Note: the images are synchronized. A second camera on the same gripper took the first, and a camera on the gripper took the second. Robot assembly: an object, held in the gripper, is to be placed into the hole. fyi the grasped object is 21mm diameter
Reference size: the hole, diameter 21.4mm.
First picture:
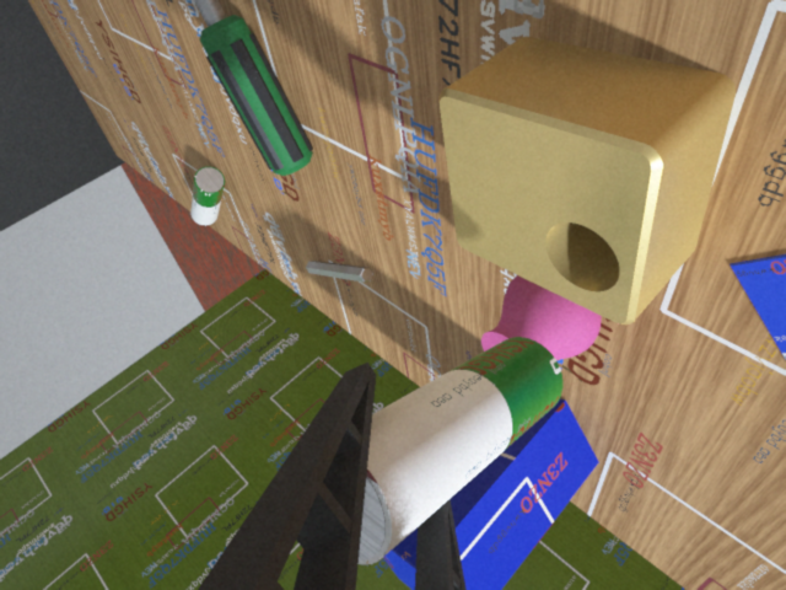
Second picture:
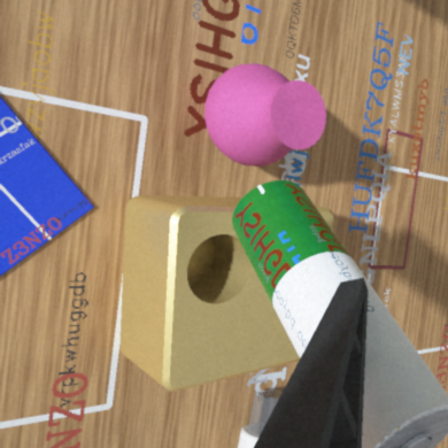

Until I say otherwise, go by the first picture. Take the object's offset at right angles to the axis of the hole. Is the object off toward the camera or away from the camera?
away from the camera

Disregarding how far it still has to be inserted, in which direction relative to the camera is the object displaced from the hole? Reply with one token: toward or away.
away

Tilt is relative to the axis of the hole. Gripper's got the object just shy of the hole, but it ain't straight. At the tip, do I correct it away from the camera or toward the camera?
Toward

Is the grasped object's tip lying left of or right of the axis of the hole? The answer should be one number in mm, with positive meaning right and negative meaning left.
+10.3
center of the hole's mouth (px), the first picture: (581, 258)
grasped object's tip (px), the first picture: (524, 375)
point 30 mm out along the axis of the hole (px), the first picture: (509, 330)
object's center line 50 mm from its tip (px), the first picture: (411, 455)
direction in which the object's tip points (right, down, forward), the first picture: [0.61, -0.19, 0.77]
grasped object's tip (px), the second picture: (270, 212)
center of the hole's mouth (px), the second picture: (220, 269)
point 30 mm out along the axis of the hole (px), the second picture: (277, 290)
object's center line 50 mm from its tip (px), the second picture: (360, 359)
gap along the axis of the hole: 26.5 mm
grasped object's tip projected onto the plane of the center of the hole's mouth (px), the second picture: (219, 201)
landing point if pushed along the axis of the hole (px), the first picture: (581, 314)

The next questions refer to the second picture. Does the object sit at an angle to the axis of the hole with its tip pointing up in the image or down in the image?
up
